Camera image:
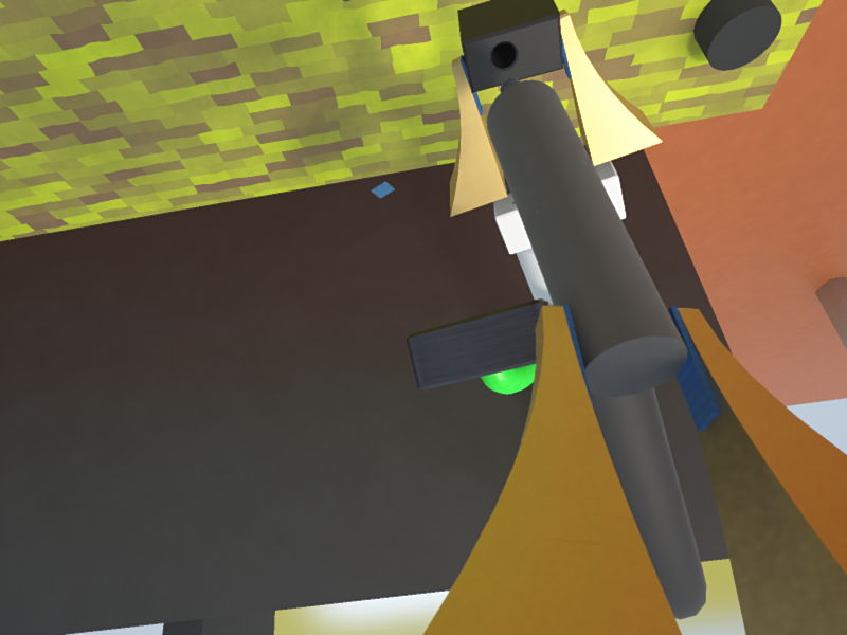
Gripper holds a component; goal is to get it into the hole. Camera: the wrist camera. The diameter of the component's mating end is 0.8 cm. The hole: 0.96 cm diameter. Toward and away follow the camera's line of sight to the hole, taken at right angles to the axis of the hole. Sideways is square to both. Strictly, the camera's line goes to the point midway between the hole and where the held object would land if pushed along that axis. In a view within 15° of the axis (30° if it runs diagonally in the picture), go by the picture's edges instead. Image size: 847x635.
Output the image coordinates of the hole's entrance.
(503, 56)
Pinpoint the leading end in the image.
(510, 88)
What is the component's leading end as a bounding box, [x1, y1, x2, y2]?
[500, 77, 521, 99]
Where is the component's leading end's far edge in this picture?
(513, 98)
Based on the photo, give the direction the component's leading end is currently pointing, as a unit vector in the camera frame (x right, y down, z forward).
[-0.08, -0.75, 0.66]
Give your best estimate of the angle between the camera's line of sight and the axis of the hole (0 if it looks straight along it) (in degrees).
23°
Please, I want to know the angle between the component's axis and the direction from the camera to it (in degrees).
28°
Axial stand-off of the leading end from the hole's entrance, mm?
23.9 mm
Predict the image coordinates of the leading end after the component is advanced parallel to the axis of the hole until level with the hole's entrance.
(504, 60)
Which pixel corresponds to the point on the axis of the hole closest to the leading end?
(510, 84)
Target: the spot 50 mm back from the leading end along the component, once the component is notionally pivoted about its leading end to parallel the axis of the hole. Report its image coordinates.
(529, 166)
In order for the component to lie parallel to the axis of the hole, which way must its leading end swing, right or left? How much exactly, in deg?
right, 5°
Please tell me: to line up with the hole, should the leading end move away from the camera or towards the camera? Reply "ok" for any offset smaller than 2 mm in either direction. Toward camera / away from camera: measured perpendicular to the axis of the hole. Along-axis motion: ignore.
ok
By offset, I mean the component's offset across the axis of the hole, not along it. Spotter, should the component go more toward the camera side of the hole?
Yes
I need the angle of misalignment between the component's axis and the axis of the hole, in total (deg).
5°
